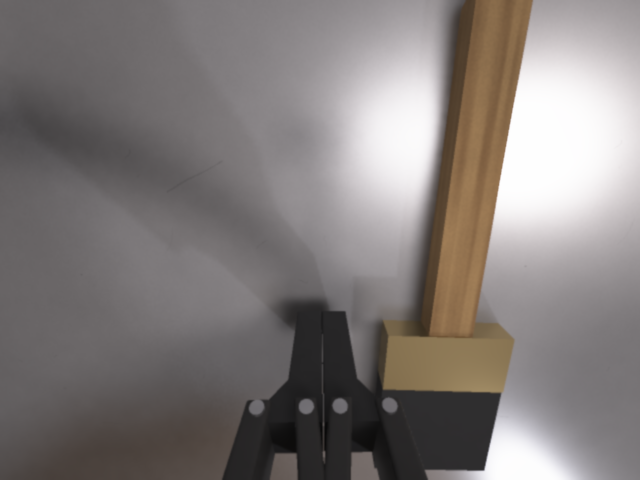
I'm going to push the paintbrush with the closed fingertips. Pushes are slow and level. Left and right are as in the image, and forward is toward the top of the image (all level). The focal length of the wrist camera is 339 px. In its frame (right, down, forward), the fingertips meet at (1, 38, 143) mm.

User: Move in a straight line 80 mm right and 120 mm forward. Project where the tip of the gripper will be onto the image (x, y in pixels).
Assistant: (568, 0)

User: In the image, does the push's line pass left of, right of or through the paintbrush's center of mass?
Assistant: Left of it

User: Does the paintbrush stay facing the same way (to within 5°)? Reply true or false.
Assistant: false
